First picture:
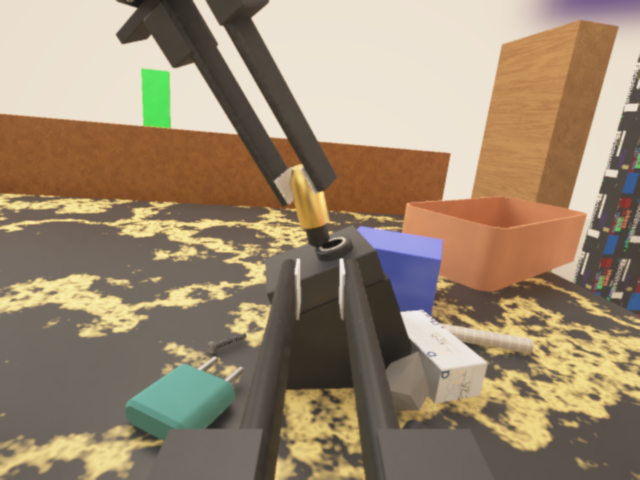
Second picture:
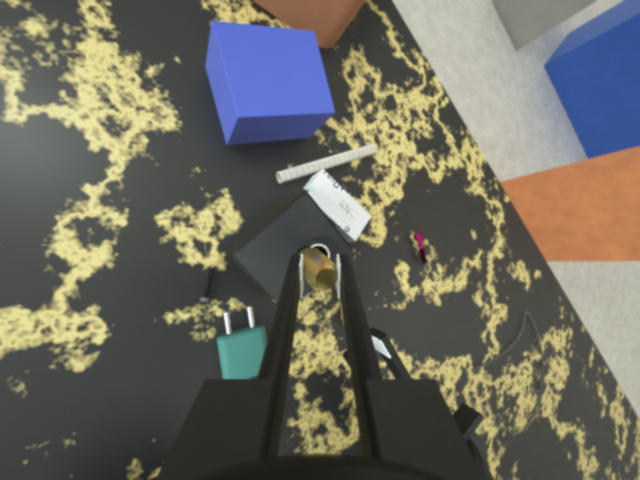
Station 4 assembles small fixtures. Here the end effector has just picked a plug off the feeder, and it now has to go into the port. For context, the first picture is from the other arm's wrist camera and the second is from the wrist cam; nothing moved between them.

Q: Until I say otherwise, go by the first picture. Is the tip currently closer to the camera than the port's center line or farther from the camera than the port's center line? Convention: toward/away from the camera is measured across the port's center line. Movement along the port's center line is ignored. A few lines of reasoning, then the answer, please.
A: The first picture: tip at (319, 243), port at (332, 243)
The second picture: tip at (304, 255), port at (318, 255)
Let g be the gap along the axis, d the offset away from the first picture's camera, and s the offset to the right in the first picture
s ≈ -6.8 mm
In the first picture it looks 2.7 mm out along the axis: 0.94 g + 0.34 d + 0.01 s = 2.7
In the second picture it looks -3.6 mm out along the axis: 0.29 g - 0.94 d - 0.2 s = -3.6
Solving: g = 0.9 mm, d = 5.6 mm
=> Farther
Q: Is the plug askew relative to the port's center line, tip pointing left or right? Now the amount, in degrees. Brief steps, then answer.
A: Tip at (319, 243)
30 mm back along its center line: (308, 195)
If it were straight, that would be at (301, 196)
The difference has a component of 6.8 px right
At about 1.78 px/mm, that's 6.8 / 1.78 = 3.8 mm
Its back end leans asin(3.8 / 30) = 7° that way, so its tip points left
=> 7° left
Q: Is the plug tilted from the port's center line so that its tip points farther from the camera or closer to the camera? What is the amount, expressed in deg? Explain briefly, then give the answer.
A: If it were straight, the plug would be seen about 71° from end-on
It's seen about 66° from end-on
Its back end leans 71 - 66 = 5° closer to the camera, so its tip points farther from the camera
=> 5° farther
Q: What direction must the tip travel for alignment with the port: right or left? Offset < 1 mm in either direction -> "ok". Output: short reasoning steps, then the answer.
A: Tip at (319, 243), port at (332, 243)
Gap along the axis ≈ 0.8 mm
Pushed straight in, it lands at (320, 245)
Its miss has a component of 11.6 px left
Scale that way ≈ 1.72 px/mm
Offset = 11.6 / 1.72 = 6.7 mm
=> Right
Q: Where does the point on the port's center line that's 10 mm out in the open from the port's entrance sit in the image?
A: (326, 228)
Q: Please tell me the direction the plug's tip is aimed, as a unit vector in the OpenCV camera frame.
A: [0.21, 0.89, 0.40]
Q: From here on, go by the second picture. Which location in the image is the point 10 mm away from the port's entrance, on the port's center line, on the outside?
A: (320, 259)
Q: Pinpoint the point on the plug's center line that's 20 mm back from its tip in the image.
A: (312, 263)
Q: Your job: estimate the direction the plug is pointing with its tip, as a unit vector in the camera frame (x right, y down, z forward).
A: [-0.28, -0.20, 0.94]
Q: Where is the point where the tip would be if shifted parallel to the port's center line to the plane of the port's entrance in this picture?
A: (304, 255)
